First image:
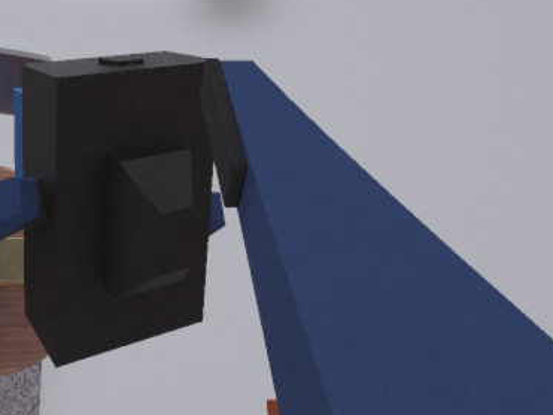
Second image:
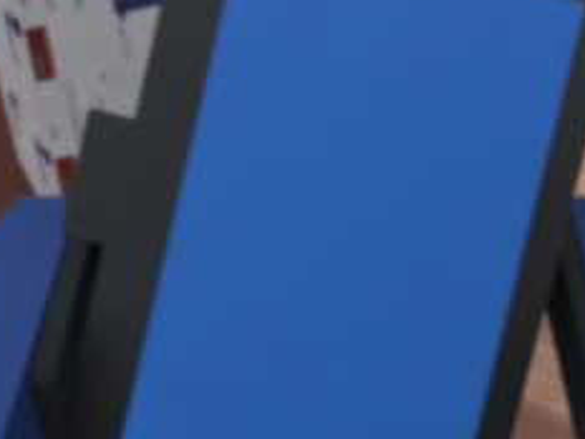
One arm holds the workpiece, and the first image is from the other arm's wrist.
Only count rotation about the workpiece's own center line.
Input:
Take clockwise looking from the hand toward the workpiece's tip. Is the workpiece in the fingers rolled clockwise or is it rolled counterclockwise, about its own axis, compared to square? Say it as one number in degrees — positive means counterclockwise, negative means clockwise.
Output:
-14

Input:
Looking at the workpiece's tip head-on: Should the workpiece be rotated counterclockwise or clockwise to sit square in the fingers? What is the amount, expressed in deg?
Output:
14 degrees clockwise
